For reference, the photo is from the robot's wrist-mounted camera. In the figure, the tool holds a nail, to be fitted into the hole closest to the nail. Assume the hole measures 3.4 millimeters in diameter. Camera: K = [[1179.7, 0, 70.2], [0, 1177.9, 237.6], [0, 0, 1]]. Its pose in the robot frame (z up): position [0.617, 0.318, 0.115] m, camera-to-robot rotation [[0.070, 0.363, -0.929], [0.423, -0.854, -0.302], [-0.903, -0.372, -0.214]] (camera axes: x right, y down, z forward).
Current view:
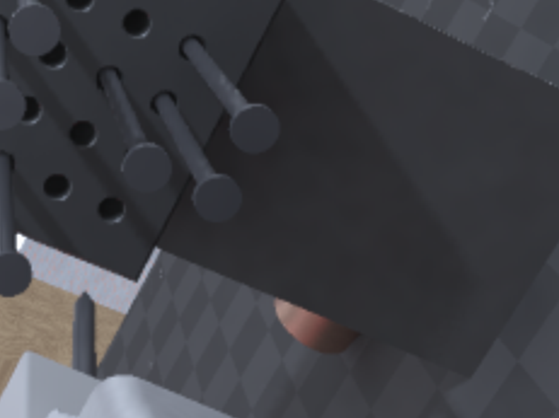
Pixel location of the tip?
(84, 292)
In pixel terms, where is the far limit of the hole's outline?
(59, 198)
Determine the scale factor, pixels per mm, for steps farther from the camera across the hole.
7.0
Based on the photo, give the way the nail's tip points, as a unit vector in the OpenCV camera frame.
[0.02, -0.40, 0.92]
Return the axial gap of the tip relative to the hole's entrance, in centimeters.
4.0
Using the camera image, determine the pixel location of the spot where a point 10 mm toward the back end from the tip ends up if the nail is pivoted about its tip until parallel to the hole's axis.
(93, 335)
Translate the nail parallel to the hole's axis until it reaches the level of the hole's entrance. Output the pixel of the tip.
(60, 172)
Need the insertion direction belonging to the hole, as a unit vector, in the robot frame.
[-1.00, 0.00, 0.00]
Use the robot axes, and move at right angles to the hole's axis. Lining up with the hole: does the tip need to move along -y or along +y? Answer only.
-y
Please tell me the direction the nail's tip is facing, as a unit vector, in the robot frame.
[-1.00, 0.07, -0.06]
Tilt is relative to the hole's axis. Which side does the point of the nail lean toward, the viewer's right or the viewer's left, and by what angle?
The viewer's right, 5°
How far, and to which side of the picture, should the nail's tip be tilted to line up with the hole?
5° to the left
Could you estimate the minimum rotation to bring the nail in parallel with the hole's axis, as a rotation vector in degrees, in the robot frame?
[0, 4, 4]
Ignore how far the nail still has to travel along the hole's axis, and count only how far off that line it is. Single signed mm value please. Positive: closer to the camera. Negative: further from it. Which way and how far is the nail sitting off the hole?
2
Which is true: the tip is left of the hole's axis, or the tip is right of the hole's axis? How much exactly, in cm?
0.1 cm right
